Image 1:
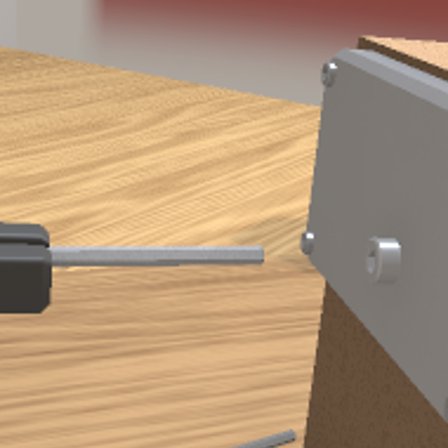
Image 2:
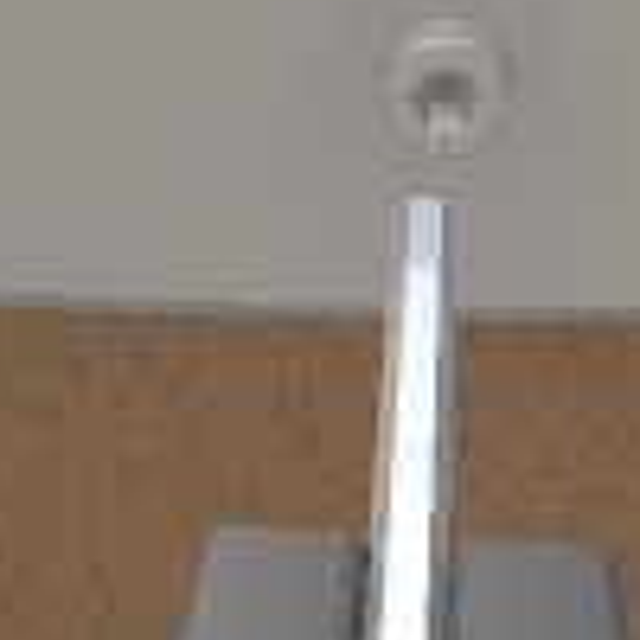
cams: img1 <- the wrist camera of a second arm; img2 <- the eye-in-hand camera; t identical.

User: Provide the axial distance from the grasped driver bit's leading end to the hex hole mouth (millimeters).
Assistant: 18.9 mm
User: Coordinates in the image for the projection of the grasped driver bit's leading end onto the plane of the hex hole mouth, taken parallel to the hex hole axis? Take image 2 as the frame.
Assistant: [432, 96]
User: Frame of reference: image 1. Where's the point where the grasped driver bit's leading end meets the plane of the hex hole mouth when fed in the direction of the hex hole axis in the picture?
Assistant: [369, 257]
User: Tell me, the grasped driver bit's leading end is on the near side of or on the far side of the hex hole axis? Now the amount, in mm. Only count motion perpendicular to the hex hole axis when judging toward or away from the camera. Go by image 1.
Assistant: Far side, 0.6 mm
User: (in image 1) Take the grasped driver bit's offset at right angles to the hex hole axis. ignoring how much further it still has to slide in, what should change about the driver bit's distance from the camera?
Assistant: make it closer
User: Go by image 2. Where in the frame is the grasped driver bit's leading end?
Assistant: [425, 221]
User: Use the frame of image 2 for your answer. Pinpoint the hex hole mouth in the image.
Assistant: [445, 101]
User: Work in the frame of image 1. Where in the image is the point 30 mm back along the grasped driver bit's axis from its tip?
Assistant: [78, 256]
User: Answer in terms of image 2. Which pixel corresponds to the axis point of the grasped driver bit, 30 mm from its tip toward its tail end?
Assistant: [409, 521]
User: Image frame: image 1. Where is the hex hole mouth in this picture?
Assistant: [370, 260]
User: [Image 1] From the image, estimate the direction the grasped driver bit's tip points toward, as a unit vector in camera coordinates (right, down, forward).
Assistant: [0.97, -0.01, 0.24]
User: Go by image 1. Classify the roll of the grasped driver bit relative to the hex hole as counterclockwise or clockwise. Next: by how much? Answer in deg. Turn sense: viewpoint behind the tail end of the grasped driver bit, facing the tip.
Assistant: Unclear from this view: probably between 8.0° clockwise and 21.0° counterclockwise. I'd look again from closer, or from another side.
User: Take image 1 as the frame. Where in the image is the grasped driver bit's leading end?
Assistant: [262, 255]
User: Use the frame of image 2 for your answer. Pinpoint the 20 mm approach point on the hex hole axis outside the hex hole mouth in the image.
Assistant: [439, 235]
